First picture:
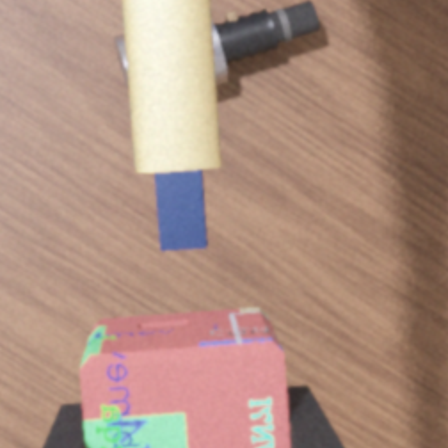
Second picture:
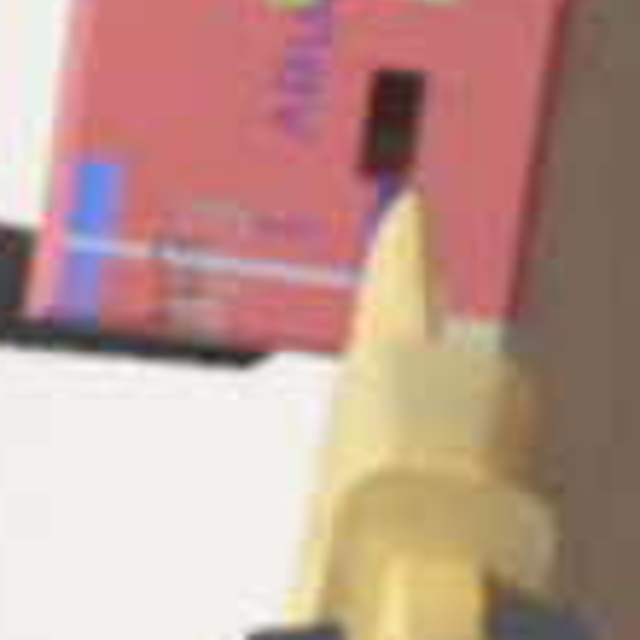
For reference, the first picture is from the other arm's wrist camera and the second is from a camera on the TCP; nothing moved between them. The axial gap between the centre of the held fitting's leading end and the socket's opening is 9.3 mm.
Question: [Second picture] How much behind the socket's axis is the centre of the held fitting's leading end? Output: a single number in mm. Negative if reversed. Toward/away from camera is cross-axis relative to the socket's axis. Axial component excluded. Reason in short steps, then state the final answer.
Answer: The second picture: tip at [389, 236], socket at [392, 126]
The first picture: tip at [184, 248], socket at [163, 324]
Let g be the gap along the axis, d the offset away from the second picture's camera, and s the offset to the right in the second picture
s ≈ -0.5 mm
In the second picture it looks 5.5 mm out along the axis: 0.26 g + 0.96 d = 5.5
In the first picture it looks 9.1 mm out along the axis: 0.98 g + 0.03 d + 0.17 s = 9.1
Solving: g = 9.3 mm, d = 3.2 mm
Answer: 3.2
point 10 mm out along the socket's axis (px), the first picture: [157, 244]
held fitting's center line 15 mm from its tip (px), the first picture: [175, 127]
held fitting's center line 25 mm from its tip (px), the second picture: [399, 395]
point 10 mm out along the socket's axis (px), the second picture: [396, 179]
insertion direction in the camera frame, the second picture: [-0.10, -0.29, 0.95]
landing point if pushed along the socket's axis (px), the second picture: [386, 186]
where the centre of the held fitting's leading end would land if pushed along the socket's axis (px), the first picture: [189, 321]
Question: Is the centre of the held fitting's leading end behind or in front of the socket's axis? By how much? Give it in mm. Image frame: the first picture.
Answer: behind, 0.1 mm
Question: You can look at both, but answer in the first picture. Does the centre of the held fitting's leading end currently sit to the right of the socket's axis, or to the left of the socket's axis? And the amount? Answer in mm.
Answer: right, 3.2 mm
